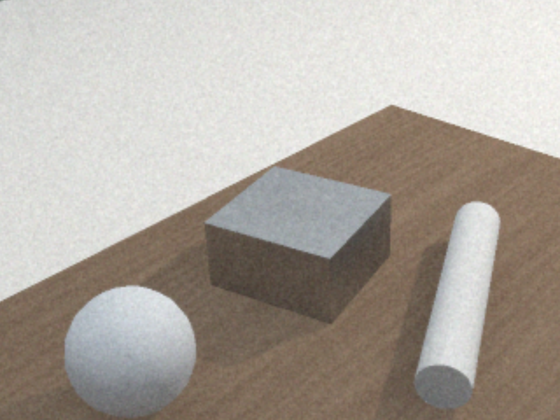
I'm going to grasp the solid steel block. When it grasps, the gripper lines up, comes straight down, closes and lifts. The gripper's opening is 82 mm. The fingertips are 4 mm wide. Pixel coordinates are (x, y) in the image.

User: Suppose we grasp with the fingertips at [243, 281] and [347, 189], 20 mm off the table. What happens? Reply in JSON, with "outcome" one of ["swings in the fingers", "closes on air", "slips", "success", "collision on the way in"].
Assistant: {"outcome": "success"}
